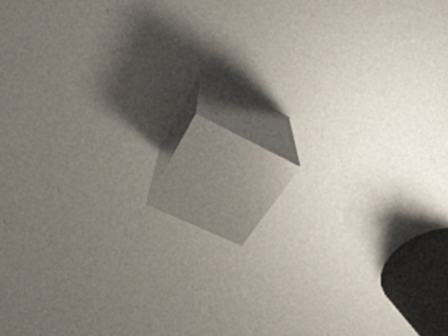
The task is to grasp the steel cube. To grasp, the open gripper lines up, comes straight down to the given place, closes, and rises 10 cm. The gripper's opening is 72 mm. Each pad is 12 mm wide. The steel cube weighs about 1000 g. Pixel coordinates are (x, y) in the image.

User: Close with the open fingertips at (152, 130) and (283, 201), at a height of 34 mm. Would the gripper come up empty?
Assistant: No
